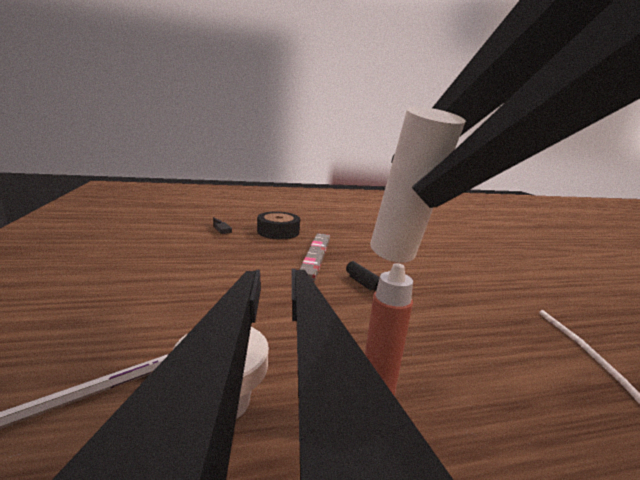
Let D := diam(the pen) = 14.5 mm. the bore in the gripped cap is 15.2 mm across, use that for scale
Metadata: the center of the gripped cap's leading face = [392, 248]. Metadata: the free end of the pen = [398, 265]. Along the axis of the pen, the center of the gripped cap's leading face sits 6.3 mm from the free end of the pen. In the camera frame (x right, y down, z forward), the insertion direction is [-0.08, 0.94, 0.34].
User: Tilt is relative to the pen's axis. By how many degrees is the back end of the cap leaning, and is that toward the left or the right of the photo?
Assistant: 7°, toward the right.
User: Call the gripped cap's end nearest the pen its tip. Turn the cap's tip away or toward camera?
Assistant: toward
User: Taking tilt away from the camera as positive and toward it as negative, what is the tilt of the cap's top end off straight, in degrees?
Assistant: -12°
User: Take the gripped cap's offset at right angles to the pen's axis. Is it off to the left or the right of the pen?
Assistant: left
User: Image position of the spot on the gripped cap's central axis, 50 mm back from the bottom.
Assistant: [433, 120]
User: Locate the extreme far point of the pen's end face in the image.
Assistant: [399, 263]
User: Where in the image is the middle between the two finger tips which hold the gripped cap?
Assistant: [408, 183]
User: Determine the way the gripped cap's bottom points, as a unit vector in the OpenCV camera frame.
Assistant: [-0.14, 0.82, 0.55]
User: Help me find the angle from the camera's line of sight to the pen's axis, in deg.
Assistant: 68°
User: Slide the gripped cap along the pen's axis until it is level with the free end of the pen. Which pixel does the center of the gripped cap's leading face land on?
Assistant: [390, 263]
